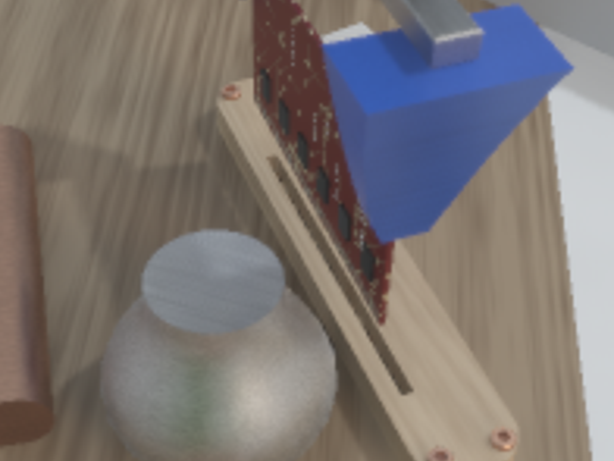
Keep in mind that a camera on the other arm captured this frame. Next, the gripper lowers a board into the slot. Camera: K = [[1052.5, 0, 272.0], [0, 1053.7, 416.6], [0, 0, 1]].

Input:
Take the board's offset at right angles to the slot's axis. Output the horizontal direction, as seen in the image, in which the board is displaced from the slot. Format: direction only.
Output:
left
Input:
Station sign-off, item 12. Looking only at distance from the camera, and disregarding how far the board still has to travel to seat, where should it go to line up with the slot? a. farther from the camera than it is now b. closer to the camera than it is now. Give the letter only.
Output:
b
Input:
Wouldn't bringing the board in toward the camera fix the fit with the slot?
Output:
Yes
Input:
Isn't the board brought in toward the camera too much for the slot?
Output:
No
